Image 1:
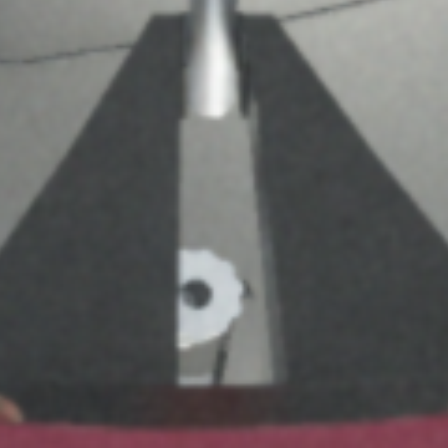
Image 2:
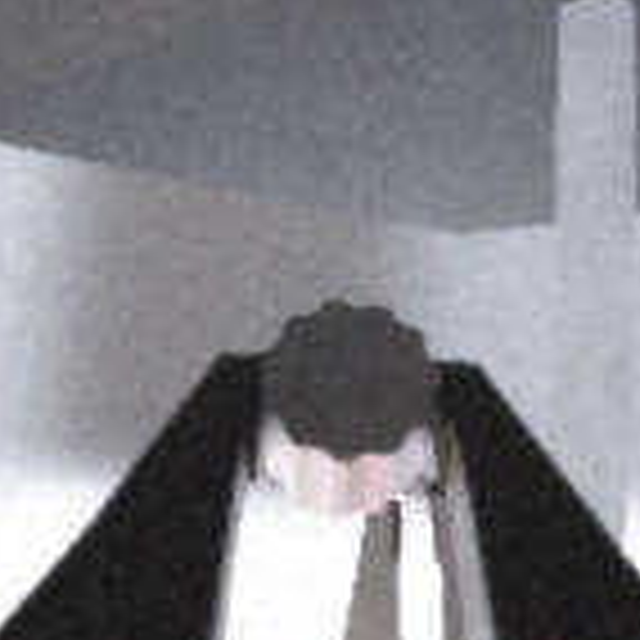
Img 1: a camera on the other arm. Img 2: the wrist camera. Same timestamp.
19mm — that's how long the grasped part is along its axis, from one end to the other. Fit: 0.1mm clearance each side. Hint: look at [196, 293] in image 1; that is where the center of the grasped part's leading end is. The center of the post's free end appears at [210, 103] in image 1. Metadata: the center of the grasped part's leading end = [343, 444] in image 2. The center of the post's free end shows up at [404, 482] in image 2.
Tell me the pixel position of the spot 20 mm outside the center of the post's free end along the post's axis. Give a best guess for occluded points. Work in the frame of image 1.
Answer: [208, 175]

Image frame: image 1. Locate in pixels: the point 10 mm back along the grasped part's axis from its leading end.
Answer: [186, 300]

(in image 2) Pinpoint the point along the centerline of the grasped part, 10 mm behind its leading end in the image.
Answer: [346, 411]

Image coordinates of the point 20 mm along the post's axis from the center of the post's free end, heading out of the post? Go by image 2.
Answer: [387, 474]

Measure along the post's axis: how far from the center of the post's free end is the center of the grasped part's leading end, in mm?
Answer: 66.5 mm

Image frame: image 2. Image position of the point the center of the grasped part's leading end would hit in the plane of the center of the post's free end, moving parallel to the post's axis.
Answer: [412, 480]

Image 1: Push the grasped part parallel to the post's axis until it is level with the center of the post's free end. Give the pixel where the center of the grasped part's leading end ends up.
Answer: [200, 101]

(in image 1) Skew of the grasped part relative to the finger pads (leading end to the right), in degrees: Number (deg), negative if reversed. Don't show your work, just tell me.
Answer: 0

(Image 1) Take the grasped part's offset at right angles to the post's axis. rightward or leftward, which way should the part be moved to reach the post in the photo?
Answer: rightward

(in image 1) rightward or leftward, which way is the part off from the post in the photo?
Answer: leftward

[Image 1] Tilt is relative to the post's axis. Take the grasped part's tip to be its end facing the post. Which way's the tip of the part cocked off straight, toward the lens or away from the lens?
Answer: Toward

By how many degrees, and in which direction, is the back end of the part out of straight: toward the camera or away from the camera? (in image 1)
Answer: 16°, away from the camera

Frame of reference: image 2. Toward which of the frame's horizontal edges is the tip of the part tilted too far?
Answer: Toward the bottom edge

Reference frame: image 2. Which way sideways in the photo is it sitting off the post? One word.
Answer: right

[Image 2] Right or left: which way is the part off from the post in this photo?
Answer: It's off to the right.
